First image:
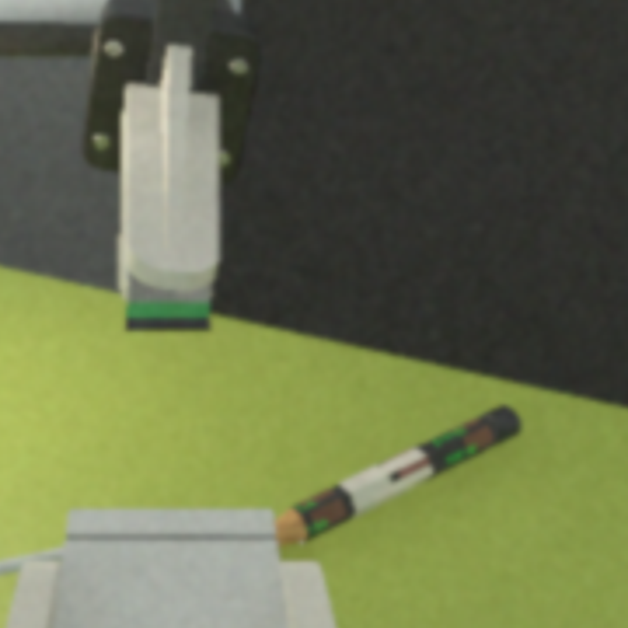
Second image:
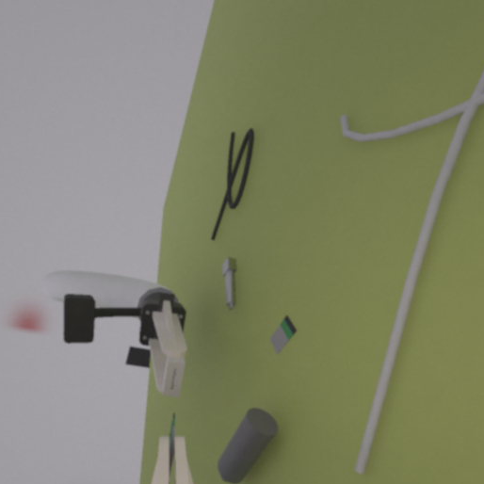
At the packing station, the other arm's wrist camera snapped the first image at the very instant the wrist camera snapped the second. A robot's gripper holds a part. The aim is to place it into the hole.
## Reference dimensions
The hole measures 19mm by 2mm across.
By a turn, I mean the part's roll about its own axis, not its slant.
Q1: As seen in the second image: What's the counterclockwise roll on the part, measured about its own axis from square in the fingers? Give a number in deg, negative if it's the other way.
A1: -9
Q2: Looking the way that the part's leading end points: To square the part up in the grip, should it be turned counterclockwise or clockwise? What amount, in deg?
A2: counterclockwise, 9 degrees
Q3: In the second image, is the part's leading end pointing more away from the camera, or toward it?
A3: away
